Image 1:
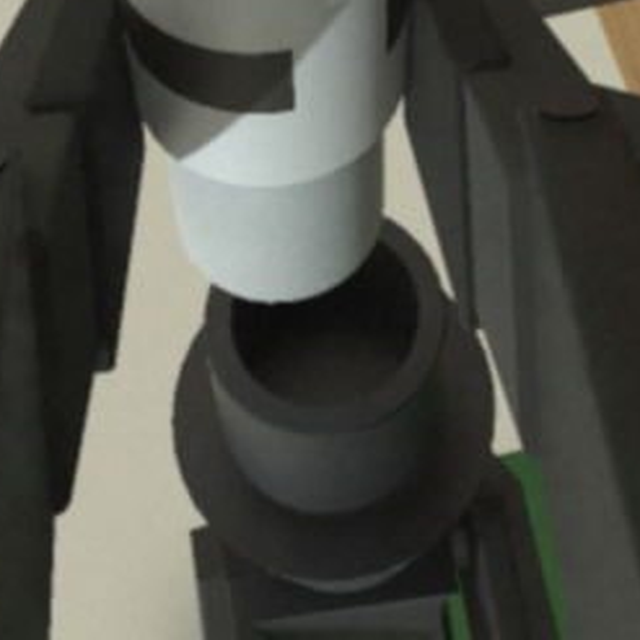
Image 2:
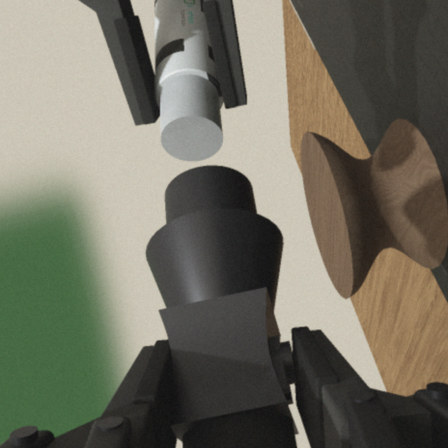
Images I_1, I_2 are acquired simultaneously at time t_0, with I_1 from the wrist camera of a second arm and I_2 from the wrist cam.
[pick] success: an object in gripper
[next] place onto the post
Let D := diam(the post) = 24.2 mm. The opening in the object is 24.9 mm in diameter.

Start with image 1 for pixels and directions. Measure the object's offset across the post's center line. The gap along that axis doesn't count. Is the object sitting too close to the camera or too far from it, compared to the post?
Too far
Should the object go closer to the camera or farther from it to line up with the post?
Closer
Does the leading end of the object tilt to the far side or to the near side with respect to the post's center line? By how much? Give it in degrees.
1° to the near side
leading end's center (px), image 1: (324, 311)
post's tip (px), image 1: (280, 203)
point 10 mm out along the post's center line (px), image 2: (193, 158)
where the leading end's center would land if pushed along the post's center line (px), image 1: (319, 186)
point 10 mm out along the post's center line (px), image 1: (284, 250)
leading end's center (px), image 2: (209, 195)
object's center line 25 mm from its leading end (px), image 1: (333, 401)
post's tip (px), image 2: (192, 139)
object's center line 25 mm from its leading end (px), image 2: (216, 252)
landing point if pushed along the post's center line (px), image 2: (205, 140)
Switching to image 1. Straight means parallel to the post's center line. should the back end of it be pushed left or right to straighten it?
left
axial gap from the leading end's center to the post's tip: 28.2 mm
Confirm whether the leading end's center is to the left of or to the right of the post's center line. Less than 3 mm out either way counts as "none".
right
